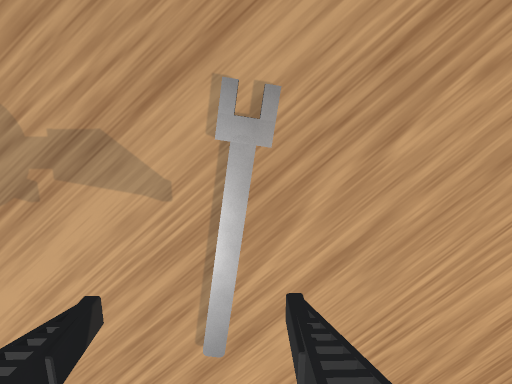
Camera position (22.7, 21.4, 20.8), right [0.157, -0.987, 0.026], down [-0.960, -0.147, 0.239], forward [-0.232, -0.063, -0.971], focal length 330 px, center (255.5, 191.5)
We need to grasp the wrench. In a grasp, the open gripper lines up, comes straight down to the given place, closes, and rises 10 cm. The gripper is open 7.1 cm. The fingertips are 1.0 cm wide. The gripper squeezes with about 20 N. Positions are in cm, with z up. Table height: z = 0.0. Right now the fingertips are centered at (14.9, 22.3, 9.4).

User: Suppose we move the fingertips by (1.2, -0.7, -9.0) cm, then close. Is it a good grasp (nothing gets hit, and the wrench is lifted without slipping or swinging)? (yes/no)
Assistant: yes
